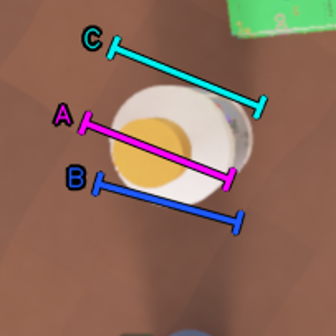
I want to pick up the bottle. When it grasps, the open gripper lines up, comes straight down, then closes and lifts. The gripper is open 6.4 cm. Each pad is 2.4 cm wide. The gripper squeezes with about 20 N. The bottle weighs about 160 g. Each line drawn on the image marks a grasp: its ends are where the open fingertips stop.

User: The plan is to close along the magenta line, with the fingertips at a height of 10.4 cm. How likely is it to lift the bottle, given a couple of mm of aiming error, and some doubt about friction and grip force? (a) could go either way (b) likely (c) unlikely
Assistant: b
